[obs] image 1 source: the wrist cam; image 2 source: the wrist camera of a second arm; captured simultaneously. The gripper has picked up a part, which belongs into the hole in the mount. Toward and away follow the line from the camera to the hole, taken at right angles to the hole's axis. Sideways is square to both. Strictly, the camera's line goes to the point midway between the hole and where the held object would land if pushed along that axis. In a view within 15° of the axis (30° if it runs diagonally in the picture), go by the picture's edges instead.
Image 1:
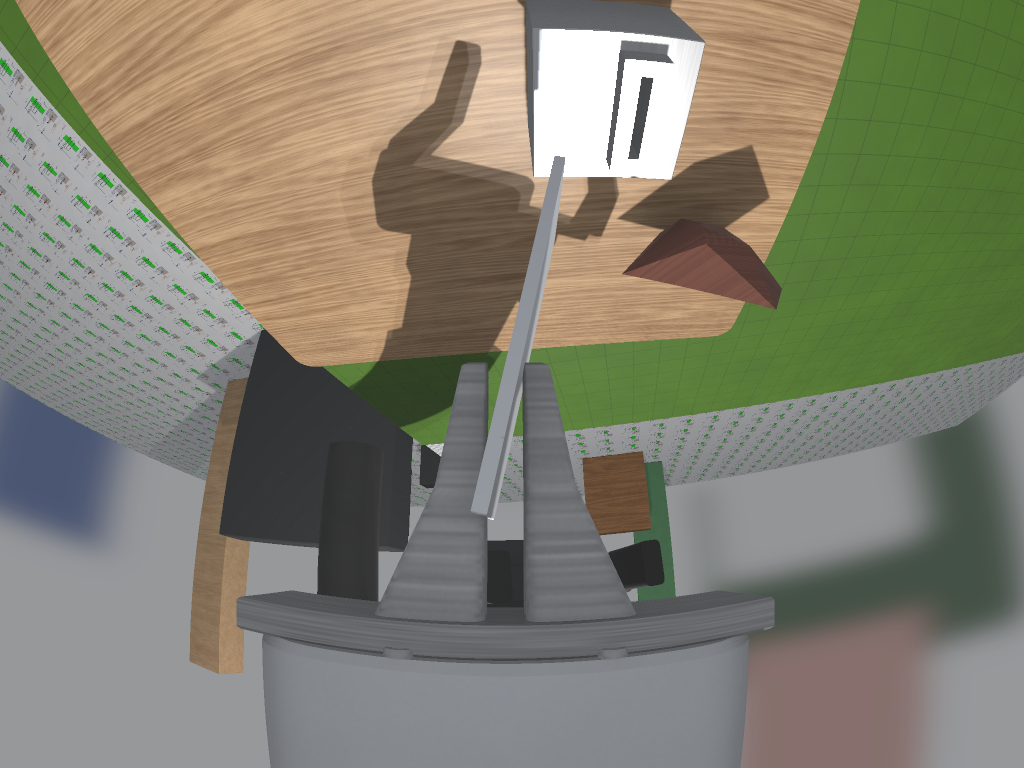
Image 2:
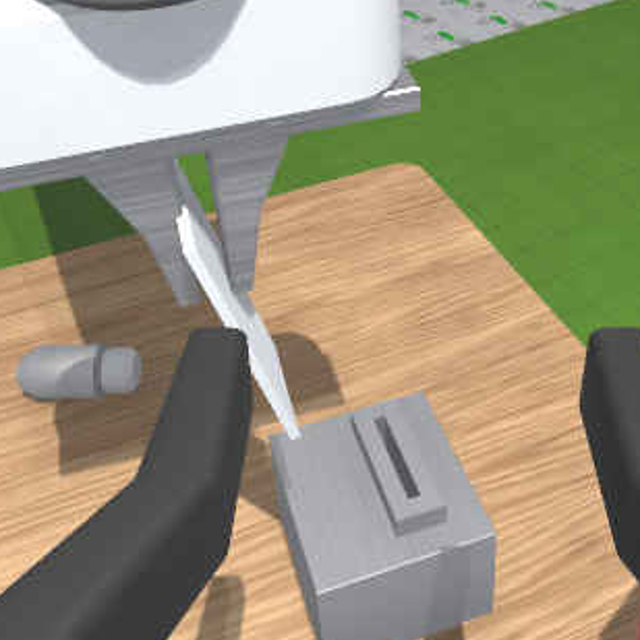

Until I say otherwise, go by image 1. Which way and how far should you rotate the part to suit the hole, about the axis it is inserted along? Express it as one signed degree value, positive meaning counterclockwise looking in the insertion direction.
+2.6°

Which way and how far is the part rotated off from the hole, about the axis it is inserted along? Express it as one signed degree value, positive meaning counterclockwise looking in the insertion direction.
-2.6°

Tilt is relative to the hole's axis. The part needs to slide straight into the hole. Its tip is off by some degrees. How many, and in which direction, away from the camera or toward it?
2.0 degrees, toward the camera.

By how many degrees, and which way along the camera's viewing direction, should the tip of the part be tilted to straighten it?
2.0° away from the camera

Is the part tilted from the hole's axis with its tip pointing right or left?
Right

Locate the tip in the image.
(555, 200)

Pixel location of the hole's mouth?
(640, 120)

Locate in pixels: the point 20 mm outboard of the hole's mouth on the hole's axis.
(656, 153)

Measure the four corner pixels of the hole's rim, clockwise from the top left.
(641, 76), (653, 77), (638, 159), (627, 158)

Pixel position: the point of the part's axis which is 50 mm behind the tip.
(514, 385)

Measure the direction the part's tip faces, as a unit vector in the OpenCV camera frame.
[0.21, -0.92, 0.34]

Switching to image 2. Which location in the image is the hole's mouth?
(395, 455)

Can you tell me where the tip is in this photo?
(283, 391)

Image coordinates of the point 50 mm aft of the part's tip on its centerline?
(220, 277)

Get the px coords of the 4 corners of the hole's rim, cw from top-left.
(373, 419), (384, 415), (420, 495), (408, 499)

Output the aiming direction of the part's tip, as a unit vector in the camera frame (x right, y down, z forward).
[0.22, 0.71, 0.67]

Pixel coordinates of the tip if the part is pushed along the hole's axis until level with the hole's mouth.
(296, 489)

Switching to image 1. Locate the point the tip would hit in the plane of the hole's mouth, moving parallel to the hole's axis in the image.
(542, 121)

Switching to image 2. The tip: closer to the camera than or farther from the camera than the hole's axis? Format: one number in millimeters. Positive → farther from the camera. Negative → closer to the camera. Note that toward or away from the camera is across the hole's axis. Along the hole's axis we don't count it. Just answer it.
-8.4

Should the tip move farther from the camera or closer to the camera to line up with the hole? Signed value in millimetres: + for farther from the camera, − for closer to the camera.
+8.4

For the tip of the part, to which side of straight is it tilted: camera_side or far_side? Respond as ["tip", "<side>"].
["tip", "far_side"]
